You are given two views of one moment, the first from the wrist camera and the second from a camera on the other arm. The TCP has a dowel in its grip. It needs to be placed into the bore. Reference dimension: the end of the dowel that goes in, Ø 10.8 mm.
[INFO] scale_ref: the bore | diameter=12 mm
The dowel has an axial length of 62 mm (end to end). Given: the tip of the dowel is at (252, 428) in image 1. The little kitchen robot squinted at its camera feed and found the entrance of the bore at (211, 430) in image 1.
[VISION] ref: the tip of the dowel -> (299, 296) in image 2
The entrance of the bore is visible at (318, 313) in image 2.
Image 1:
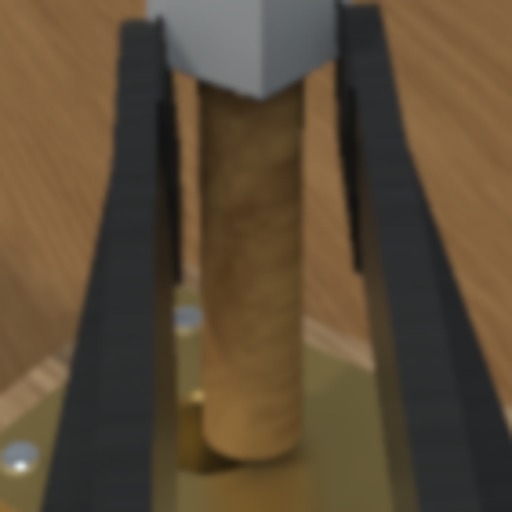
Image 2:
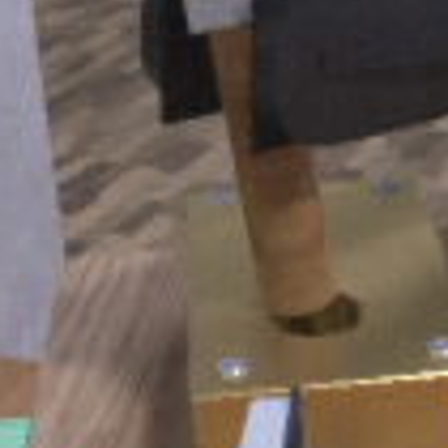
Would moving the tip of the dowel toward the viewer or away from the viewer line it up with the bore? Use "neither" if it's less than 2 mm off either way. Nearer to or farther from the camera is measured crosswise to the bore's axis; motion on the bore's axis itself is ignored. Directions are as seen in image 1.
neither
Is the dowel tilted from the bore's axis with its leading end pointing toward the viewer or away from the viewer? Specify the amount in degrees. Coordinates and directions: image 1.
toward, 5 degrees
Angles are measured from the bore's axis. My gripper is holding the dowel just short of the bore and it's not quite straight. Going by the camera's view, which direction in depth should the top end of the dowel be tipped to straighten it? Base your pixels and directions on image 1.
Toward the camera
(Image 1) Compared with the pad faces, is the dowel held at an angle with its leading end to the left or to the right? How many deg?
left, 3 degrees
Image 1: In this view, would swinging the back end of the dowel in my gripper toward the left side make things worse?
No
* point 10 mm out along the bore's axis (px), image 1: (204, 356)
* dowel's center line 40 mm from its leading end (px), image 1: (250, 88)
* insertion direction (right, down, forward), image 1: [0.06, 0.90, 0.43]
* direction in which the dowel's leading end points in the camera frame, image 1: [0.01, 0.94, 0.34]
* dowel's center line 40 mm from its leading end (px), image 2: (249, 31)
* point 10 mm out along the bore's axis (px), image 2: (314, 248)
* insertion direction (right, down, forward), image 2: [0.03, 0.92, 0.39]
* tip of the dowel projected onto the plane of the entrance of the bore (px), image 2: (299, 301)
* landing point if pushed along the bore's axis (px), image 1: (253, 433)
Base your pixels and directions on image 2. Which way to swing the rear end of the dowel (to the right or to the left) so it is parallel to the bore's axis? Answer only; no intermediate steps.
right
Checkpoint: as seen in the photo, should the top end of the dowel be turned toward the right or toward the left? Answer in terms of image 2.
right
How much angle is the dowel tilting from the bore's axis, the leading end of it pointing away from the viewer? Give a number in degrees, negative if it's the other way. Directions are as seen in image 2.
1
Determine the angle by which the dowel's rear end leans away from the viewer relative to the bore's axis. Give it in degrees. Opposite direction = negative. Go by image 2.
-1
